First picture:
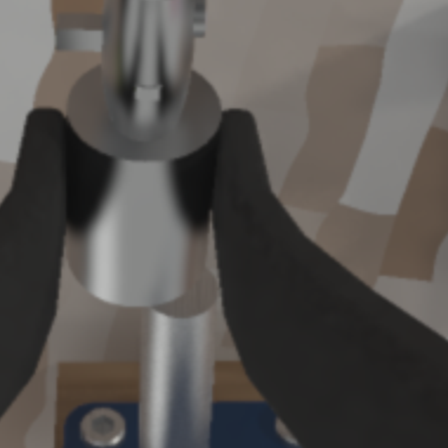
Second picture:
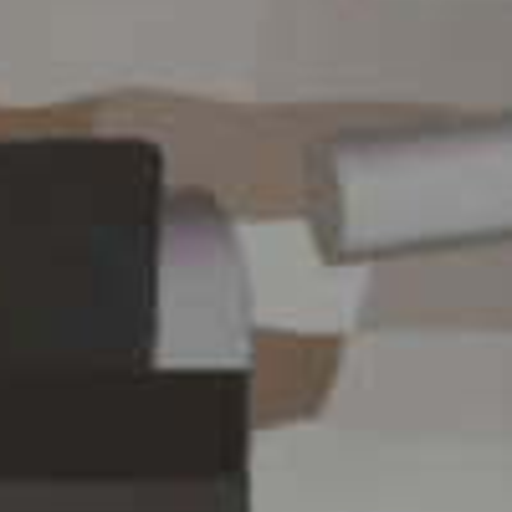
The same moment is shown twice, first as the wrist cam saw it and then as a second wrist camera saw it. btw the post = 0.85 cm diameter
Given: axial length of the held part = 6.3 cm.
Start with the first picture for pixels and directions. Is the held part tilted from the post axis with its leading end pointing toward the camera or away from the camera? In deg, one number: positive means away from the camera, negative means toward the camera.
3

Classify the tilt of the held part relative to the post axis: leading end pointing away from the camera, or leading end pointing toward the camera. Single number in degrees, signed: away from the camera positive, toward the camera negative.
3
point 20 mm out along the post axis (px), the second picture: (12, 240)
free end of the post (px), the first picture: (180, 287)
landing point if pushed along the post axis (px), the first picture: (135, 303)
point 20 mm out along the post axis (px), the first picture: (185, 150)
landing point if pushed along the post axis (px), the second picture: (333, 286)

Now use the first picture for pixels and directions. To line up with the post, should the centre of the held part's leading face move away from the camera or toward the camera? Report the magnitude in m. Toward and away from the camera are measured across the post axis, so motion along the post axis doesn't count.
away, 0.002 m

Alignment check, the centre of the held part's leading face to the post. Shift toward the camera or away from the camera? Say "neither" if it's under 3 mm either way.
neither
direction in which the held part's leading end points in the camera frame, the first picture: [-0.04, 0.82, 0.57]
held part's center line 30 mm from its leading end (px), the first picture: (148, 30)

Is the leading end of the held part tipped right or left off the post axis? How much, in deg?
left, 2°

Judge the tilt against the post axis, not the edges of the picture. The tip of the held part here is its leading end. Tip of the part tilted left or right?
Left
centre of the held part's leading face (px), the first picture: (136, 251)
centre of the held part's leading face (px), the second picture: (213, 303)
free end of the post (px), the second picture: (322, 199)
